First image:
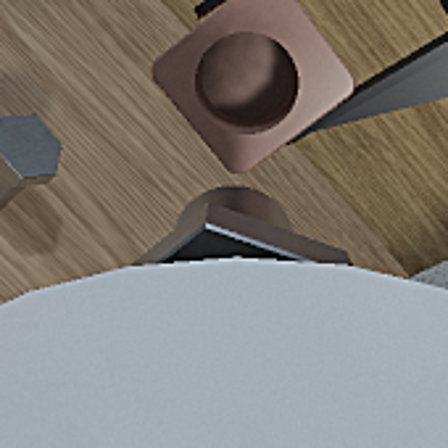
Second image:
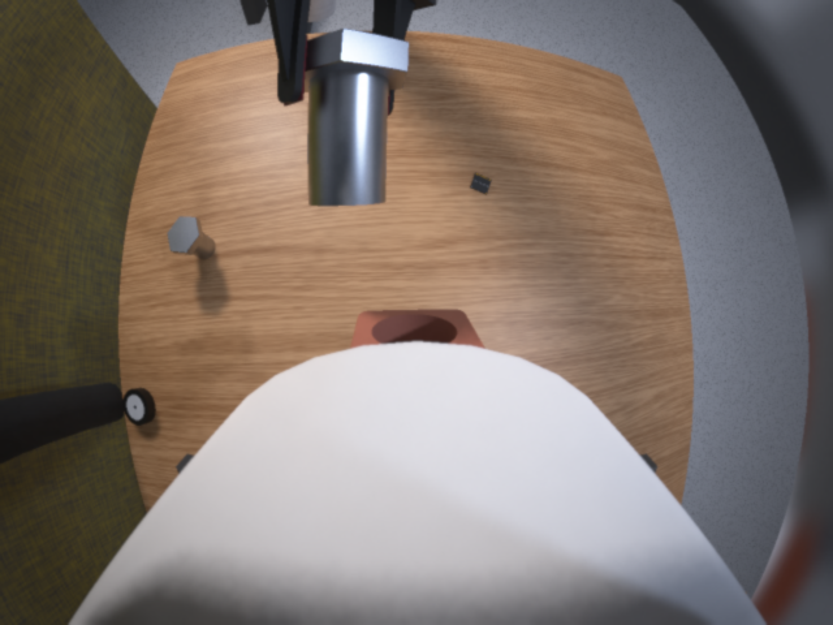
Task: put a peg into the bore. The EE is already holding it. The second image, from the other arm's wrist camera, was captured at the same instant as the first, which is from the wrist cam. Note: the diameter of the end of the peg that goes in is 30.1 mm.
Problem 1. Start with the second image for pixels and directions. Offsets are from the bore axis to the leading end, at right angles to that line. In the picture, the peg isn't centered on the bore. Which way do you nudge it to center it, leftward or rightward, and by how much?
Rightward, 23.8 mm
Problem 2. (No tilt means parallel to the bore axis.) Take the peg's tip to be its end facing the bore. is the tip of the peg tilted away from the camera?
yes
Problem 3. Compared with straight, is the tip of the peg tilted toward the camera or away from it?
The tip is tilted 3° away from the camera.
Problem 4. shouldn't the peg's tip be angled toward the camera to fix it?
yes
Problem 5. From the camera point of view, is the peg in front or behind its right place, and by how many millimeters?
Behind, 24.0 mm
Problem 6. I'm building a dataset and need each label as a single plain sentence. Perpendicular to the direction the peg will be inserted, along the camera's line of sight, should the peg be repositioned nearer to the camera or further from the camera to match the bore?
It should be repositioned nearer to the camera.
